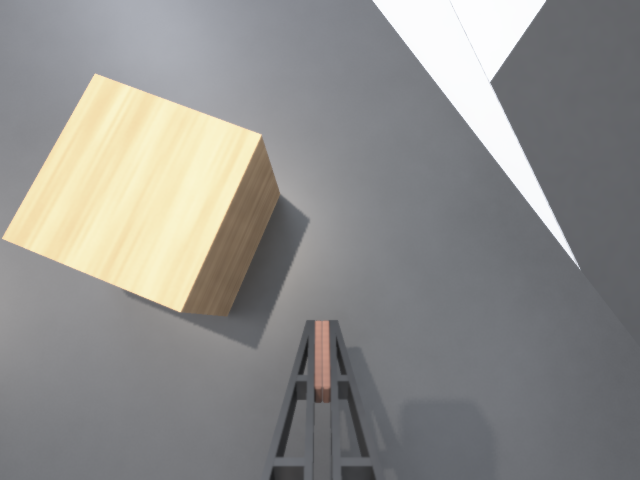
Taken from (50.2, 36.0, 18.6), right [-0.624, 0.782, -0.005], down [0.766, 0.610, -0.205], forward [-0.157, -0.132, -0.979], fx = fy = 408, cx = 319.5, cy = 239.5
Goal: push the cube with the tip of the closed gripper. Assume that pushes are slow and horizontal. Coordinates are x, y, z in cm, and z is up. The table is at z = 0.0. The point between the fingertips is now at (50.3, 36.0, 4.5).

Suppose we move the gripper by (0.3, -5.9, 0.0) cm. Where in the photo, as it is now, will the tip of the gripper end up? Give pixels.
(187, 228)

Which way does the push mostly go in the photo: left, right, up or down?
left

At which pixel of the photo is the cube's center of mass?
(170, 211)

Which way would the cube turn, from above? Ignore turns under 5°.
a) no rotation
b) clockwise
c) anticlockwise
a

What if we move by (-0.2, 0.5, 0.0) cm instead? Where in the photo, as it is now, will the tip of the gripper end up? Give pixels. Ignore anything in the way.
(336, 332)

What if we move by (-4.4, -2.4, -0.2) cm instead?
(345, 190)

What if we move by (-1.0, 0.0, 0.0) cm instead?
(340, 304)
